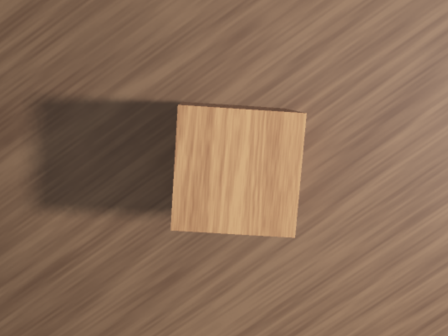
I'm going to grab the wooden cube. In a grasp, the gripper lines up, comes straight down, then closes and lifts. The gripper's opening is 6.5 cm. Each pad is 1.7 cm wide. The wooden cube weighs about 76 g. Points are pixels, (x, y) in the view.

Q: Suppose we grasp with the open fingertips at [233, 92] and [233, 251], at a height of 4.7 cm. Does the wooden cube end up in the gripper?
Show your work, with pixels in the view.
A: Way in: clear.
The fingers overlap it by 0.3 cm from their tips.
Width at the pads: 5.1 cm
Once gripped, the pads press on it head-on.
Weight: about 76 g
Center of mass: [233, 163], 0.2 cm horizontally from the middle of where it's gripped
The pads can hold that.
Answer: Yes.
